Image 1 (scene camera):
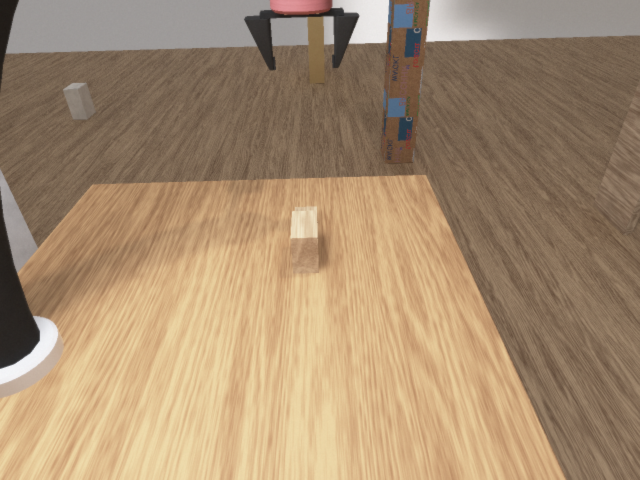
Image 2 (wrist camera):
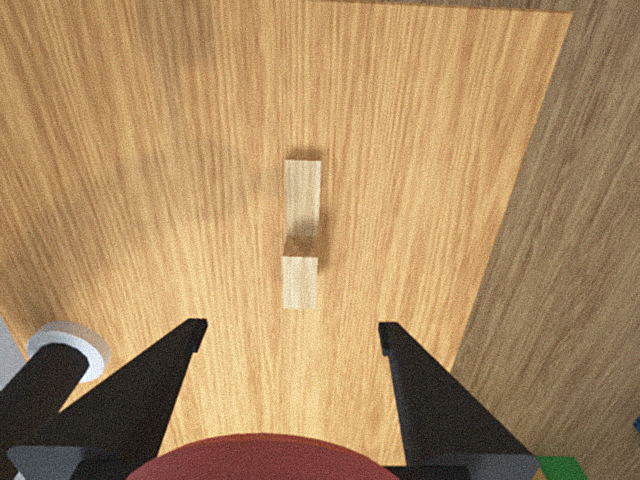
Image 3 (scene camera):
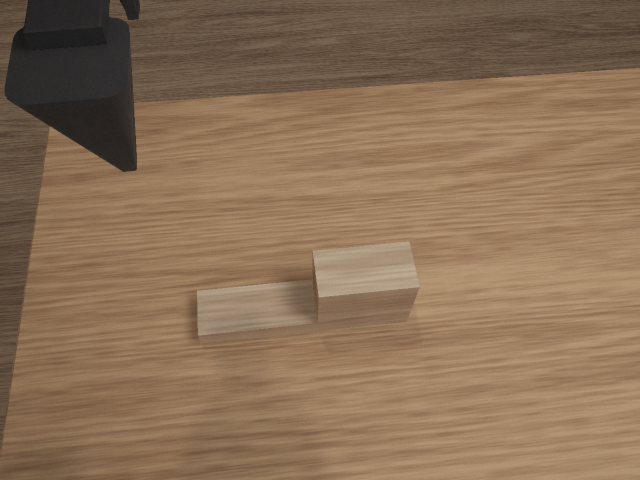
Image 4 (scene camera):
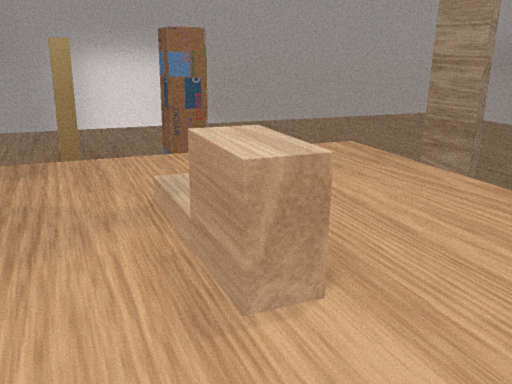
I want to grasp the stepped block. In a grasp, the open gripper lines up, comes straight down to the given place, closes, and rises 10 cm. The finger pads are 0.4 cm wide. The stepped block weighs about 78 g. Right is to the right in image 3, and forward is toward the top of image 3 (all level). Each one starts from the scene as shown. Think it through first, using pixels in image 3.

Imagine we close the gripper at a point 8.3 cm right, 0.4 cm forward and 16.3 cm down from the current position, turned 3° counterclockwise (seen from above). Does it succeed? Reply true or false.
Open fingertips: (328, 230) and (350, 327)
Their height above the table: 4.4 cm
Way in: clear.
The fingers overlap it by 0.8 cm from their tips.
Width at the pads: 3.1 cm
Once gripped, the pads press on it head-on.
Weight: about 78 g
Center of mass: (335, 293), 0.2 cm horizontally from the middle of where it's gripped
The pads can hold that.
Answer: true

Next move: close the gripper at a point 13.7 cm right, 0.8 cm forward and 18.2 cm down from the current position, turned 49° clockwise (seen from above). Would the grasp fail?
Open fingertips: (389, 322) and (450, 251)
Their height above the table: 2.5 cm
Way in: clear.
The fingers overlap it by 2.7 cm from their tips.
They meet a corner or a slope.
That's too steep for friction to hold.
Answer: Yes.

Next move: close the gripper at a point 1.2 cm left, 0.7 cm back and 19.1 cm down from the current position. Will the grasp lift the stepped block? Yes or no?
Open fingertips: (186, 265) and (189, 362)
Their height above the table: 1.6 cm
Way in: clear.
Between the pads: nothing. They close 7.9 cm to the side of it.
Answer: No

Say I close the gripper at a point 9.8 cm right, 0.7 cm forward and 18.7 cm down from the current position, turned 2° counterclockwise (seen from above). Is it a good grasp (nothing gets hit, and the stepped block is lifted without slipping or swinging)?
Open fingertips: (349, 245) and (370, 338)
Their height above the table: 2.0 cm
Way in: clear.
The fingers overlap it by 3.3 cm from their tips.
Width at the pads: 3.0 cm
Once gripped, the pads press on it head-on.
Weight: about 78 g
Center of mass: (335, 293), 1.6 cm horizontally from the middle of where it's gripped
The pads can hold that.
Answer: Yes

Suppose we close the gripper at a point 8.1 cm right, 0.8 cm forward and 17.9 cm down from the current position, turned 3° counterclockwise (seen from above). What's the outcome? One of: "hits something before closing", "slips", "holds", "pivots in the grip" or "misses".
Open fingertips: (324, 237) and (345, 331)
Their height above the table: 2.9 cm
Way in: clear.
The fingers overlap it by 2.4 cm from their tips.
Width at the pads: 3.1 cm
Once gripped, the pads press on it head-on.
Weight: about 78 g
Center of mass: (335, 293), 0.2 cm horizontally from the middle of where it's gripped
The pads can hold that.
Answer: holds
